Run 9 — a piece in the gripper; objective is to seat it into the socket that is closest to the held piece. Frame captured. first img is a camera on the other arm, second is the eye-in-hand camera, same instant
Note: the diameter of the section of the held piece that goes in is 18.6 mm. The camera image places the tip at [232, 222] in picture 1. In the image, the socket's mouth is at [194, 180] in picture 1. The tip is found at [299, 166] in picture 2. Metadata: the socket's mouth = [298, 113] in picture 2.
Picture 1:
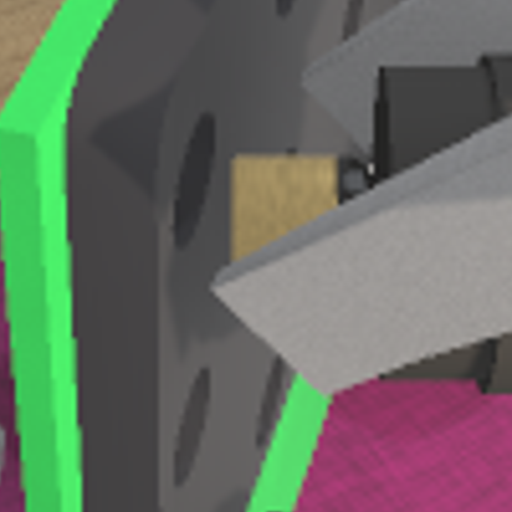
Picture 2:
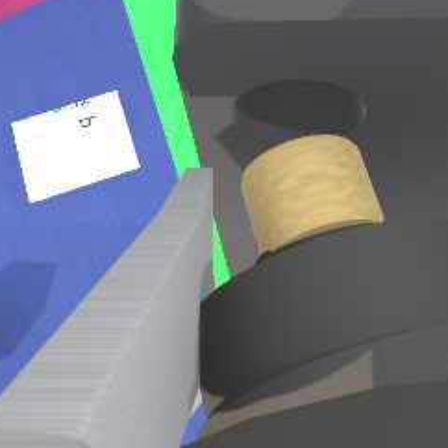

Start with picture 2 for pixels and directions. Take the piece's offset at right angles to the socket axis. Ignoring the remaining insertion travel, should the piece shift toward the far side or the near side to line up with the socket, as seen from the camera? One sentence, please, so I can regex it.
It should shift toward the near side.
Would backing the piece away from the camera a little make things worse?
Yes
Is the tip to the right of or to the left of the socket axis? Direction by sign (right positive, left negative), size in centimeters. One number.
+0.01
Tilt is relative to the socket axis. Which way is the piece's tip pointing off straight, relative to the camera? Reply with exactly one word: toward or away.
away
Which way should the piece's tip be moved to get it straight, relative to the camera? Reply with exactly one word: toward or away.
toward
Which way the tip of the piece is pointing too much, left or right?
It points too much to the left.
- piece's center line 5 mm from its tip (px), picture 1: [268, 223]
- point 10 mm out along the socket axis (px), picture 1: [265, 195]
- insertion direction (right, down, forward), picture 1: [-0.96, -0.20, 0.22]
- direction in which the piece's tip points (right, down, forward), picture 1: [-1.00, 0.00, 0.03]
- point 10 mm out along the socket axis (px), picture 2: [298, 175]
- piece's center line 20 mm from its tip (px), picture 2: [338, 289]
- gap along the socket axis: 0.55 cm
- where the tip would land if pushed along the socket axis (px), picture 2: [298, 133]
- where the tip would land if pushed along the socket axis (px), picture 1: [194, 214]
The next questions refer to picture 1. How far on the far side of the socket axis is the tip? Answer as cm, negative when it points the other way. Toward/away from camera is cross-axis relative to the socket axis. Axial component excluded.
+0.45
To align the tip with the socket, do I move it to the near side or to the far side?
near side
